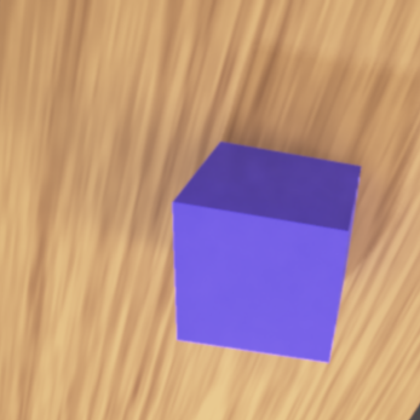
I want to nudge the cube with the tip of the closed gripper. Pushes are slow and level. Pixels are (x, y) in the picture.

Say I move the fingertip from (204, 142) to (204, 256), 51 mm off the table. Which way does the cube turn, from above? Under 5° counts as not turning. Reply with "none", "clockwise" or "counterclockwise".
counterclockwise
